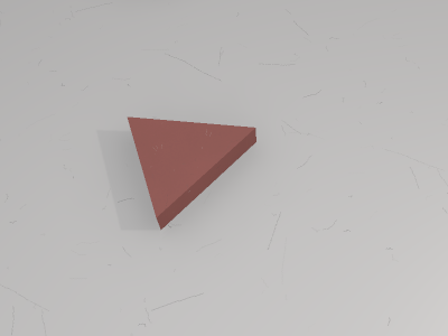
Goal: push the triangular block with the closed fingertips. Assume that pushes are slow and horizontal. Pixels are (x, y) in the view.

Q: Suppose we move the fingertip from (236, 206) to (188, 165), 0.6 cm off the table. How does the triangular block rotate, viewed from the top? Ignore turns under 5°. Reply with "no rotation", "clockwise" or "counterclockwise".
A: no rotation
